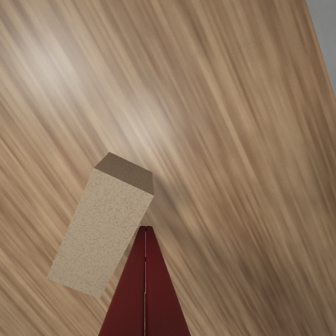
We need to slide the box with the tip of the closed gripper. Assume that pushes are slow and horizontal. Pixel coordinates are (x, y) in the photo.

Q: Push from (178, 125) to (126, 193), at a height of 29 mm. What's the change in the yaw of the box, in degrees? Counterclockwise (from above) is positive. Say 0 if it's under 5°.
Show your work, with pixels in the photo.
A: In the photo, it goes mostly down.
The center of mass is at (105, 219).
The push's line passes through the center of mass.
Pushing down, through the center of mass, slides it with almost no turn.
Answer: 0
